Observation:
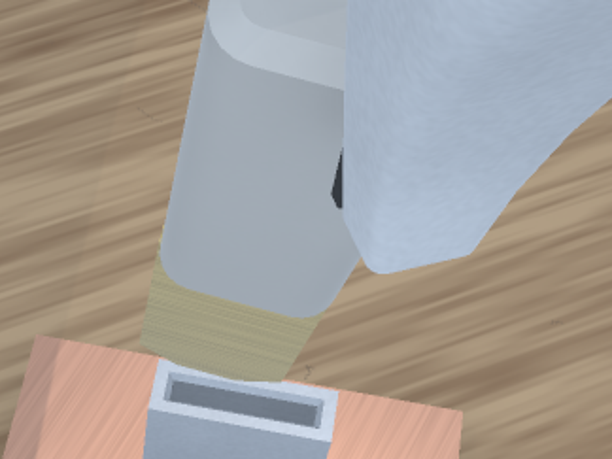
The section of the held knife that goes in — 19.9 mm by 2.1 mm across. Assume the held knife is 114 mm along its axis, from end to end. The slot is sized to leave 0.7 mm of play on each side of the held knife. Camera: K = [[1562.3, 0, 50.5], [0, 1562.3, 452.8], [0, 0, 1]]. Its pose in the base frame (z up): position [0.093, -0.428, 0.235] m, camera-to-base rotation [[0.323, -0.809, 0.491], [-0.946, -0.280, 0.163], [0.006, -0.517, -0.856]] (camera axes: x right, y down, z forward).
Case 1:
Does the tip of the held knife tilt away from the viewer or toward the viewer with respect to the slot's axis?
away

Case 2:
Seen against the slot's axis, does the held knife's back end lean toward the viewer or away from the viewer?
toward

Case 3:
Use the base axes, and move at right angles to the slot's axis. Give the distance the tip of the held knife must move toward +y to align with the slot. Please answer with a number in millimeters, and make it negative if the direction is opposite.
-5.7

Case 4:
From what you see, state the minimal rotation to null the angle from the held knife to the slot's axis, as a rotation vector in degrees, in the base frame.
[-6, 20, 0]

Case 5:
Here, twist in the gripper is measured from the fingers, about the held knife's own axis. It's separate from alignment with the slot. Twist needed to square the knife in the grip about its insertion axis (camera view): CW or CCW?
CCW

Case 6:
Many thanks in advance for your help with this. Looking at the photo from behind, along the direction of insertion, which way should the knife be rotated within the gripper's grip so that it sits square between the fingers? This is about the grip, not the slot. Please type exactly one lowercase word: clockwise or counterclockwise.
counterclockwise

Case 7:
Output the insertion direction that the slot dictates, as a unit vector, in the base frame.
[0.00, 0.00, -1.00]
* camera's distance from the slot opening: 23.1 cm
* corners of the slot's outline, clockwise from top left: (173, 377), (318, 403), (314, 423), (169, 396)
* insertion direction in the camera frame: [-0.01, 0.52, 0.86]
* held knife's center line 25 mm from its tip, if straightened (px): (224, 258)

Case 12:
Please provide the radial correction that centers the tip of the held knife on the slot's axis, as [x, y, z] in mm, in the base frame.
[2.9, -5.7, 0.0]
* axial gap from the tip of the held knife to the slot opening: 9.3 mm
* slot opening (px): (243, 399)
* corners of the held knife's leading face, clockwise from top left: (177, 357), (237, 373), (235, 380), (175, 364)
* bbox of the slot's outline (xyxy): [169, 377, 318, 423]

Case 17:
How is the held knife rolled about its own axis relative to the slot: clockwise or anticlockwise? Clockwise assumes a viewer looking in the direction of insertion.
clockwise

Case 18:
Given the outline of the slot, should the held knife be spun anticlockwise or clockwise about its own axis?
anticlockwise

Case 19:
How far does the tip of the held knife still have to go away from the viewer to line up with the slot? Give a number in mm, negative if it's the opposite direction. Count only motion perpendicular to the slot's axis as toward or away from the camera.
2.2

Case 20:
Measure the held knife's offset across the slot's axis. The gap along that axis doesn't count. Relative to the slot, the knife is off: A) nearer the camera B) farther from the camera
A

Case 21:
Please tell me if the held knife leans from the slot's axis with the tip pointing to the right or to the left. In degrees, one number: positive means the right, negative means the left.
-3.5
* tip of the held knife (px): (206, 369)

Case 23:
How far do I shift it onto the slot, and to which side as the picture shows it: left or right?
6.0 mm to the right

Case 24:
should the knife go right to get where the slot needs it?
yes
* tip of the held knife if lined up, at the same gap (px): (251, 363)
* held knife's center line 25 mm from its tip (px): (224, 324)
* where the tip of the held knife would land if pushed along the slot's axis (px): (200, 405)
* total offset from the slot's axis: 6.4 mm
